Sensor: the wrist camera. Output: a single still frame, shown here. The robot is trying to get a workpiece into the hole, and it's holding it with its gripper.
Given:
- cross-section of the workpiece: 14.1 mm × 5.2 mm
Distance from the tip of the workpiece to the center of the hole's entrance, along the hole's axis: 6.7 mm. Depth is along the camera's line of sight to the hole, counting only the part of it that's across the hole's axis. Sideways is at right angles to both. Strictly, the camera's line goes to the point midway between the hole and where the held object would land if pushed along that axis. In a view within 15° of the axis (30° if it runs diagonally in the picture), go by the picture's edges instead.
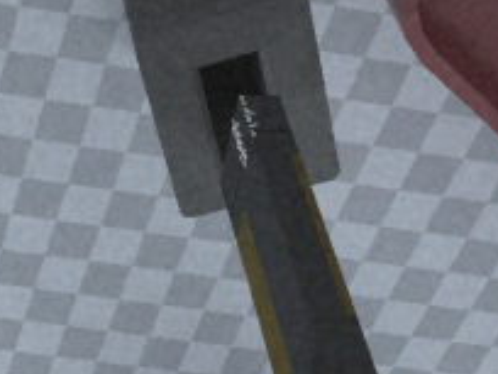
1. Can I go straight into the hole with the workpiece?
Not yet. Turn the workpiece 21 degrees counterclockwise, as seen from its rear end. Then guide it straight in.
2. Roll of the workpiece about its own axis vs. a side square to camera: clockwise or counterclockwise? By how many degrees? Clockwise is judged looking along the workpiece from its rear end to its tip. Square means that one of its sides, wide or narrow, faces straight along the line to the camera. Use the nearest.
clockwise, 24 degrees
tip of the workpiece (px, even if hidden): x=247, y=136
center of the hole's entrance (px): x=240, y=113
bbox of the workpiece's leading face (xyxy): [225, 96, 271, 175]
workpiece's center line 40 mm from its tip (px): x=313, y=344
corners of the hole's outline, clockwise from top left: x=198, y=71, x=259, y=53, x=281, y=152, x=223, y=168
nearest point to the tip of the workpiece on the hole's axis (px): x=250, y=142
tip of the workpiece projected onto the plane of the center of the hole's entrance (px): x=238, y=107
